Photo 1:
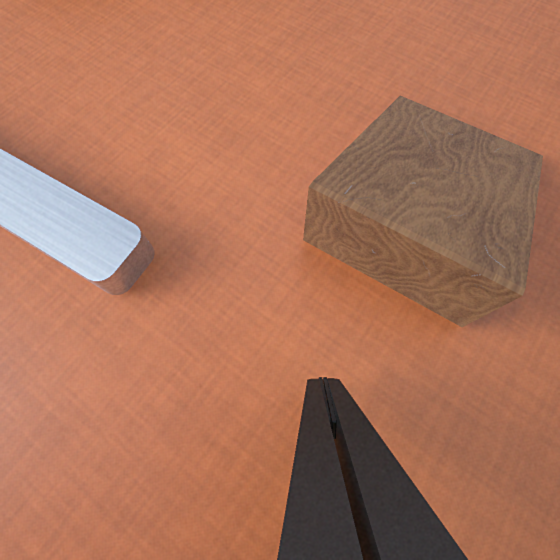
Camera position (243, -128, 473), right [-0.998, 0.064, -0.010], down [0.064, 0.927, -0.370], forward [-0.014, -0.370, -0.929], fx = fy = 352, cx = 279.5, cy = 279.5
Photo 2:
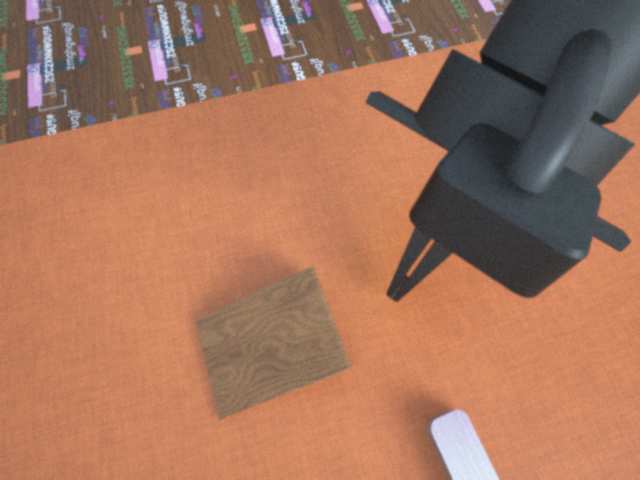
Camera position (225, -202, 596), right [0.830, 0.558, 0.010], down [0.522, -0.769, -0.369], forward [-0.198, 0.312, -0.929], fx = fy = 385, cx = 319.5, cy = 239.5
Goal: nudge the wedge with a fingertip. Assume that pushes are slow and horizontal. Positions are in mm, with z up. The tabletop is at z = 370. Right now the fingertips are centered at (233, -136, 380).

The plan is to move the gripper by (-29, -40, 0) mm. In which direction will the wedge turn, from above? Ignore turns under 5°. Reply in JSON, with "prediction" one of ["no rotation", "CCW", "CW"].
{"prediction": "no rotation"}
